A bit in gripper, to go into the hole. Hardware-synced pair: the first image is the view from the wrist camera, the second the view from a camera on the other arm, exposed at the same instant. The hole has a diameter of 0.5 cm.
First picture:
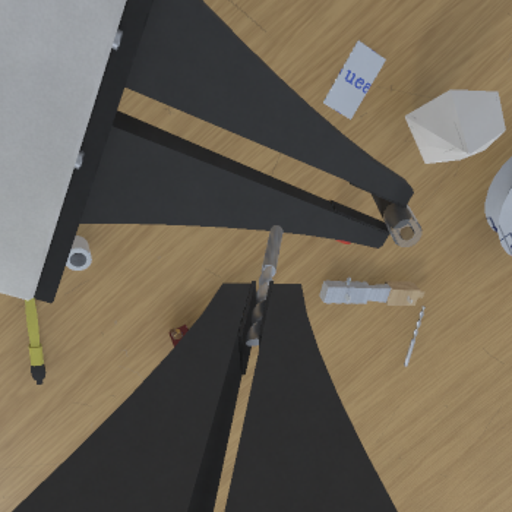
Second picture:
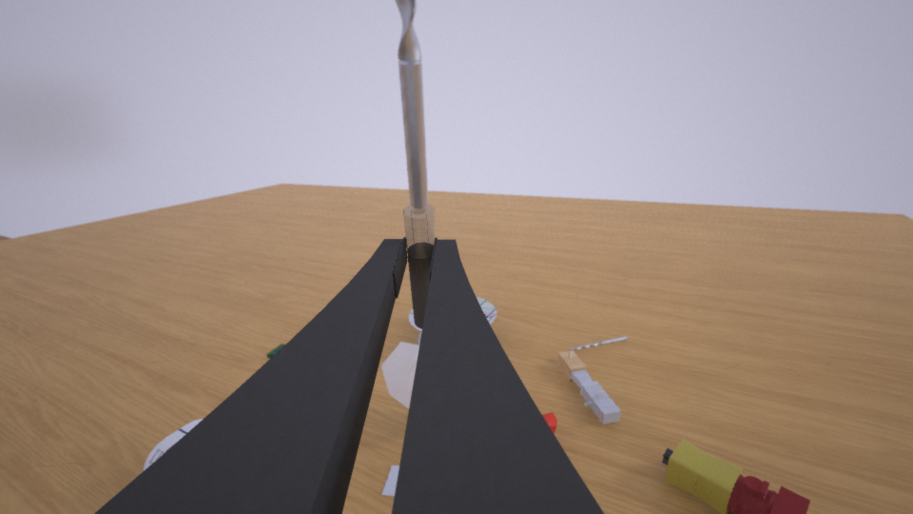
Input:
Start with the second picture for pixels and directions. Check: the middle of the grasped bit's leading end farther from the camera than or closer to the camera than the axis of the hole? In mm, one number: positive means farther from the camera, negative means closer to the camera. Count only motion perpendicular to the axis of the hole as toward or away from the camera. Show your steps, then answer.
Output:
The second picture: leading end at (419, 204), hole at (418, 210)
The first picture: leading end at (276, 230), hole at (407, 233)
Let g be the gap along the axis, d the offset away from the second picture's camera, and s the offset to the right in the second picture
s ≈ 0.2 mm
In the second picture it looks 1.1 mm out along the axis: 0.87 g + 0.5 d = 1.1
In the first picture it looks -30.5 mm across the axis (right is positive): 0.66 d - 0.75 s = -30.5
Solving: g = 27.7 mm, d = -46.0 mm
Answer: -46.0
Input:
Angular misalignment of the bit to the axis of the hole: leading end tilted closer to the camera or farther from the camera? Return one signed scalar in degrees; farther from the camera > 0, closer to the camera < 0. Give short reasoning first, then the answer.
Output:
If it were straight, the bit would be seen about 61° from end-on
It's seen about 54° from end-on
Its rear end leans 61 - 54 = 7° closer to the camera, so its leading end points farther from the camera
Answer: 7
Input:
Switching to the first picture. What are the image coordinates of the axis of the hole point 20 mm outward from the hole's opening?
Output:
(421, 260)
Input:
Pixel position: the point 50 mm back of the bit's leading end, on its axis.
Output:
(258, 320)
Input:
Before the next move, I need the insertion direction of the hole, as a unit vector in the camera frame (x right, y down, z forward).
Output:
[-0.10, -0.54, 0.84]
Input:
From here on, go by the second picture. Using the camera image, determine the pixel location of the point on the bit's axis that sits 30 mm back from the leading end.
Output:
(408, 32)
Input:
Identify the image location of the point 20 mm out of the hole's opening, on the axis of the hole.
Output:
(414, 150)
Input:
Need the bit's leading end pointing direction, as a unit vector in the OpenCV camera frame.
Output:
[-0.01, 0.72, 0.69]
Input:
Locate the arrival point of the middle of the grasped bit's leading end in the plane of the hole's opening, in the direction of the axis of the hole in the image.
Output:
(427, 310)
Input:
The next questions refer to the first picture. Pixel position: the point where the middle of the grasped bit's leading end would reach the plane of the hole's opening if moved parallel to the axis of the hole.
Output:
(272, 195)
